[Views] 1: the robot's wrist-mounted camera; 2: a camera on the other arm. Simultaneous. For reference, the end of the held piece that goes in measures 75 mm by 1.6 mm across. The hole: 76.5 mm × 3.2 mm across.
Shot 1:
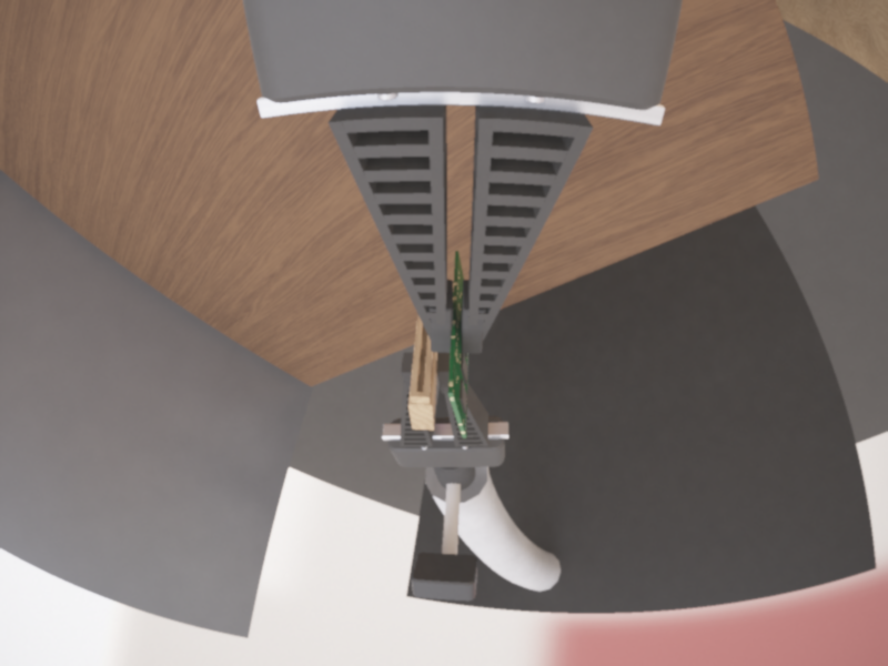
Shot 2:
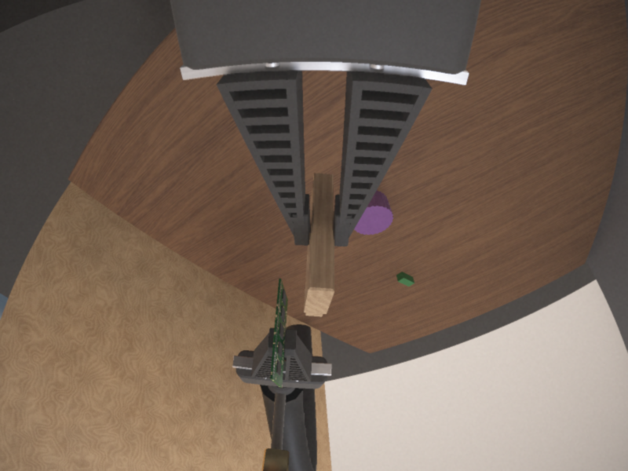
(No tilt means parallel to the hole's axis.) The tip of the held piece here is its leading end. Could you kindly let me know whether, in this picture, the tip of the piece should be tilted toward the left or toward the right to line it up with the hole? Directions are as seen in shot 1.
The tip should be tilted toward the left.

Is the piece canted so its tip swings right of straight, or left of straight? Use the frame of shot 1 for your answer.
Right

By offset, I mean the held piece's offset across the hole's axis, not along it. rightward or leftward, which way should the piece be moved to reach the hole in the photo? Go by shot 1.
leftward

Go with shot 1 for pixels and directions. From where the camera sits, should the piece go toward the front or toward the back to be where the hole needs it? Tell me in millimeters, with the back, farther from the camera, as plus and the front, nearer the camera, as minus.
+41 mm
